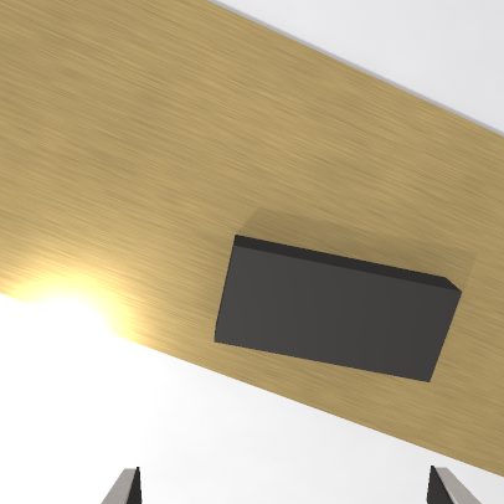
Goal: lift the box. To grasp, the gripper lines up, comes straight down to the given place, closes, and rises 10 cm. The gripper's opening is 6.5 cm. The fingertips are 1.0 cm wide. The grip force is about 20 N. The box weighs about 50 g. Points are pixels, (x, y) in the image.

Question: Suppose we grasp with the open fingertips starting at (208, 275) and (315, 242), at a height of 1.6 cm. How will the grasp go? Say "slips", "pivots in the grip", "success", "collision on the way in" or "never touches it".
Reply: slips
